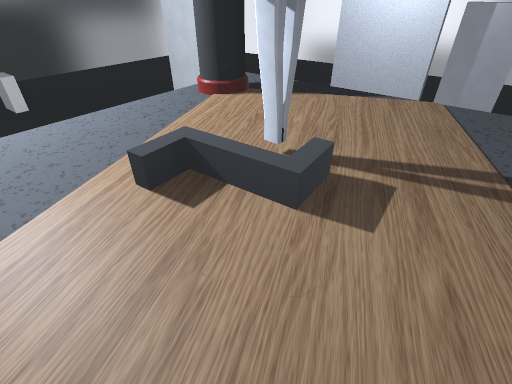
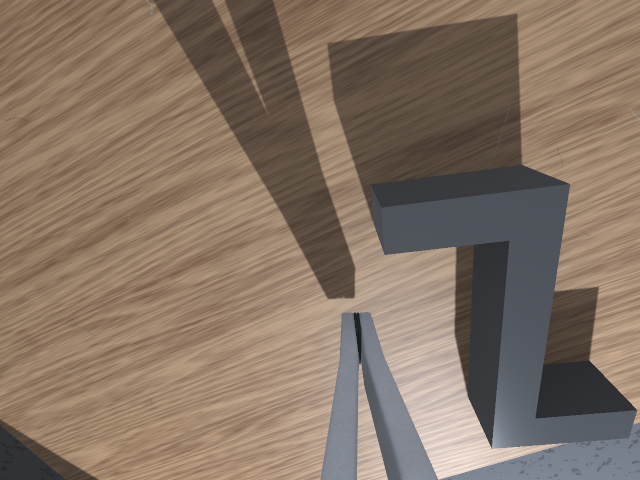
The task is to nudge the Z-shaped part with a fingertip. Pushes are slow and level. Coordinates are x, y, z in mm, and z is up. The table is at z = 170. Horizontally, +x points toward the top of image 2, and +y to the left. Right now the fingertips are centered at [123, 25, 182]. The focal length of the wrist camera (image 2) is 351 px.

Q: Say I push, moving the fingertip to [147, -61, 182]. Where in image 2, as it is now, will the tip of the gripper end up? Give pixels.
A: [547, 286]

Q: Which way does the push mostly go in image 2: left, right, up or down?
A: right

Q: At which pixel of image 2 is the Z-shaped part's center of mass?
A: [505, 317]

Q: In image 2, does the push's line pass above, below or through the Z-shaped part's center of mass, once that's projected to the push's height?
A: Above it

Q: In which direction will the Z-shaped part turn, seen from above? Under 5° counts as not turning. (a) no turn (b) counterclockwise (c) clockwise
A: c
